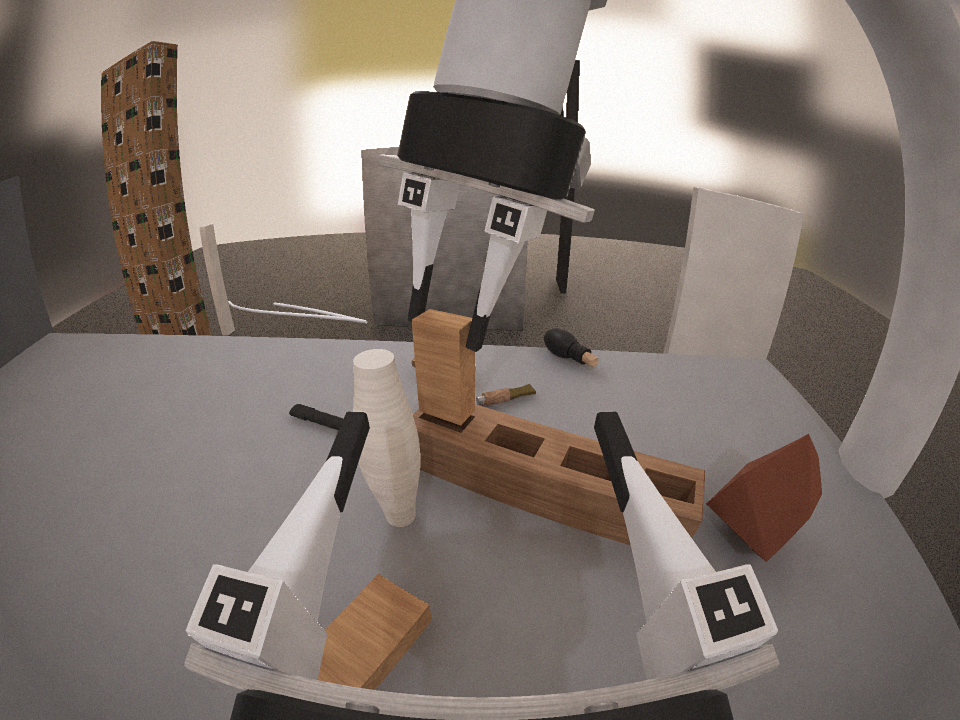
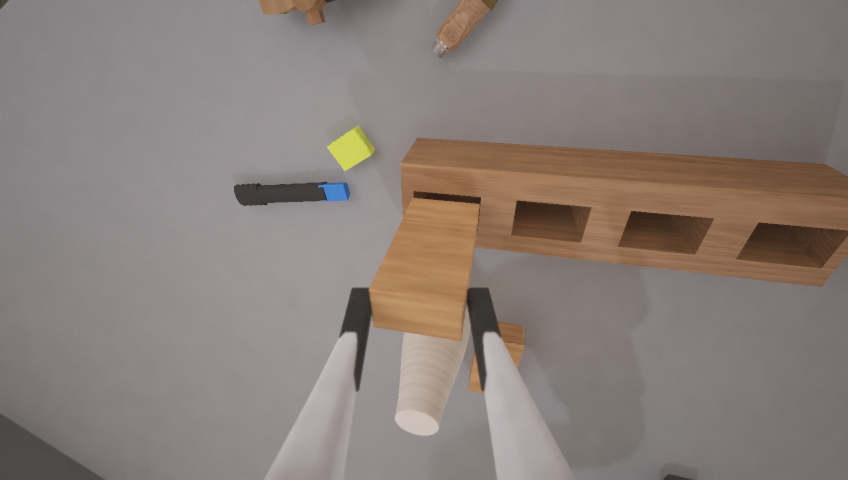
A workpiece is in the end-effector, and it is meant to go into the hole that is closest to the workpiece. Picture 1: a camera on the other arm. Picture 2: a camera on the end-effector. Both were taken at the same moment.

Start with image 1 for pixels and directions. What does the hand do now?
It's lined up and straight, so push it straight in.
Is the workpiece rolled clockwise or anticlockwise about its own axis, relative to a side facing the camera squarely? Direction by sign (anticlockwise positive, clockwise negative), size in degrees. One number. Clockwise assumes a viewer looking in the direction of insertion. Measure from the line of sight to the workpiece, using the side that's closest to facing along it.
-33
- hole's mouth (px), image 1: (446, 417)
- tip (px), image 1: (447, 411)
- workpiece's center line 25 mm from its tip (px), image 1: (445, 377)
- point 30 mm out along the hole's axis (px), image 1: (445, 376)
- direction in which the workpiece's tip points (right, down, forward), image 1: [-0.01, 0.87, 0.49]
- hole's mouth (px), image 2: (446, 211)
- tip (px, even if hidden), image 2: (445, 217)
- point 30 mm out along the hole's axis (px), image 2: (435, 248)
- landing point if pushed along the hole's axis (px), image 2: (446, 211)
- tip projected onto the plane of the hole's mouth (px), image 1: (447, 417)
